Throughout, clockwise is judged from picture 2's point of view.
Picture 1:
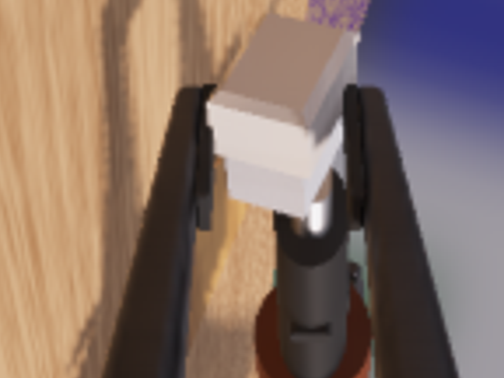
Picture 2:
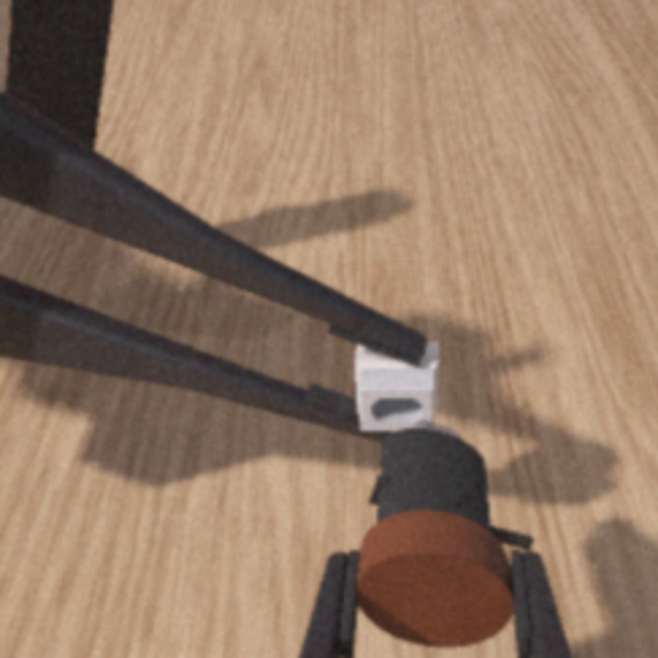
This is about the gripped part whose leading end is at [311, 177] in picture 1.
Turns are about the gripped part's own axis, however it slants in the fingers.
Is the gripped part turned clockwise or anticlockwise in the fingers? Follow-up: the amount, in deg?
Clockwise, 19°
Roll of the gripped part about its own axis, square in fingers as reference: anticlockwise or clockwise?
Clockwise
